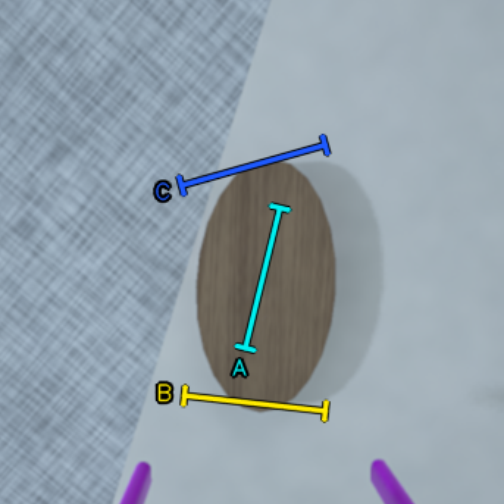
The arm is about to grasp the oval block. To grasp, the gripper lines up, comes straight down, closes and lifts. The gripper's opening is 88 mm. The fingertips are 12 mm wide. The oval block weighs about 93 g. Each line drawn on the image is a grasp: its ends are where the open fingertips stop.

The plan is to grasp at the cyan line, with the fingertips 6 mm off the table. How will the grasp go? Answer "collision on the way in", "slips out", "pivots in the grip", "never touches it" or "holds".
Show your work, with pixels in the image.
Open fingertips: [245, 348] and [279, 207]
Way in: a finger hits the oval block at [286, 205].
Answer: collision on the way in
